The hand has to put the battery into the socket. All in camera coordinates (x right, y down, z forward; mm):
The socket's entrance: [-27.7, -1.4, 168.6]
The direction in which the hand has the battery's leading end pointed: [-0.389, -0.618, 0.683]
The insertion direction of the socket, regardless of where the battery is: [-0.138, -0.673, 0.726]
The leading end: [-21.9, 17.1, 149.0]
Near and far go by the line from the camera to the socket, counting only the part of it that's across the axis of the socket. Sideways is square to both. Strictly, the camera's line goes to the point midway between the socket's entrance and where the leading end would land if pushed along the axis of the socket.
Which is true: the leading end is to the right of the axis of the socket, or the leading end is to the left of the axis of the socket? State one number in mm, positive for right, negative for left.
+2.0

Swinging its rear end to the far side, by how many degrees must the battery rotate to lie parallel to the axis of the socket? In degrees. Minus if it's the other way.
+2

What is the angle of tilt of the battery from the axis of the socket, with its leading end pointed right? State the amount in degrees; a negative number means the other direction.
-15

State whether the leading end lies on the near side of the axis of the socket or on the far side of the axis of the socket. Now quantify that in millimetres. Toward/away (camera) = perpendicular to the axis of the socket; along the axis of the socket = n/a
0.0 mm
